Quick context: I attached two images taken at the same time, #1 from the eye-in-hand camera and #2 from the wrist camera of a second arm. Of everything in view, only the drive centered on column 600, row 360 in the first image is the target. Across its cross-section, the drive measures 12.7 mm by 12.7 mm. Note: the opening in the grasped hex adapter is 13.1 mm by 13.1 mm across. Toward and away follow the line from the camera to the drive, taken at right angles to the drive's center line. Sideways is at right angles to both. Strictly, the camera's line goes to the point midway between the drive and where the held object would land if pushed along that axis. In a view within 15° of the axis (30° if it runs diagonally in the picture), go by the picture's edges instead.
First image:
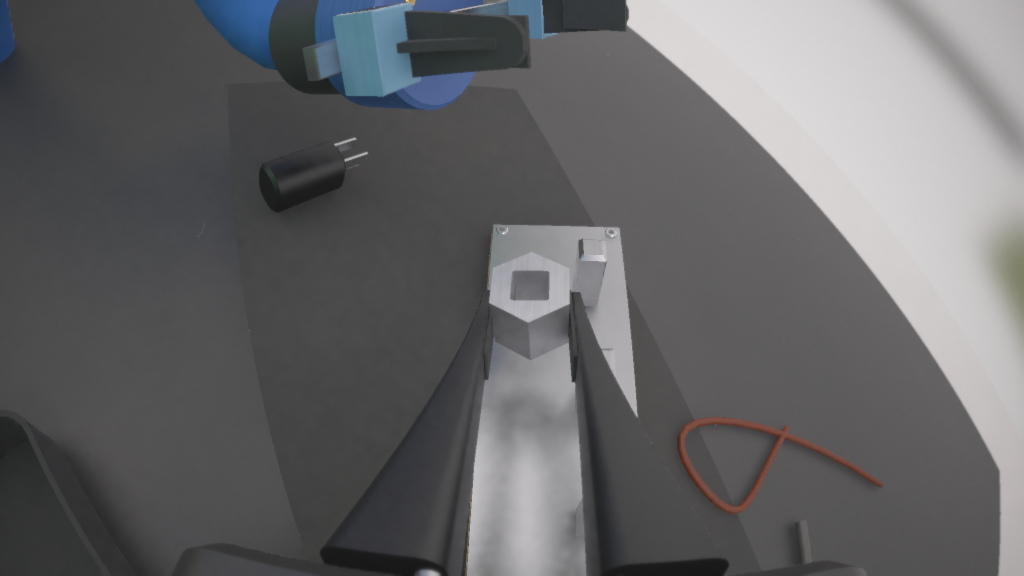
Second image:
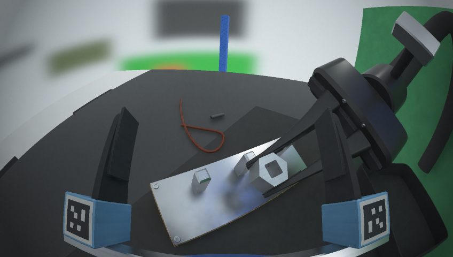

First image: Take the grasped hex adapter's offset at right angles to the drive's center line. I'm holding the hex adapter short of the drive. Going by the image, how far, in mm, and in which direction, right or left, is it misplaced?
28 mm, left
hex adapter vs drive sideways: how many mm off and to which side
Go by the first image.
28 mm, left
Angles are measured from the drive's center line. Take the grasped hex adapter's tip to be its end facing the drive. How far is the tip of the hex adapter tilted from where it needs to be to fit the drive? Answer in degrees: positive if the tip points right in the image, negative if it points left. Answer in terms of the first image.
+3°
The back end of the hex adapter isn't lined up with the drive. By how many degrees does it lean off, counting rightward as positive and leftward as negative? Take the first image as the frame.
-3°
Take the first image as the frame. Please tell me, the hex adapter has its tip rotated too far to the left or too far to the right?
Too far to the right.
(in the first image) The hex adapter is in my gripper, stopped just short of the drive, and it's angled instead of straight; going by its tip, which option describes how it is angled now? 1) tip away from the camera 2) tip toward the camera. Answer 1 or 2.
2
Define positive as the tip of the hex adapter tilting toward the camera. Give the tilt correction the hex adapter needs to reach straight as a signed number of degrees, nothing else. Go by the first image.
-3
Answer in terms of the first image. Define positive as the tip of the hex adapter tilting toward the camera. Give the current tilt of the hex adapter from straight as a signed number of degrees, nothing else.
3
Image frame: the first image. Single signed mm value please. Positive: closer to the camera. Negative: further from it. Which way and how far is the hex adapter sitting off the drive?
-5
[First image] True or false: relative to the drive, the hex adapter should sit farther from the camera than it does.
False
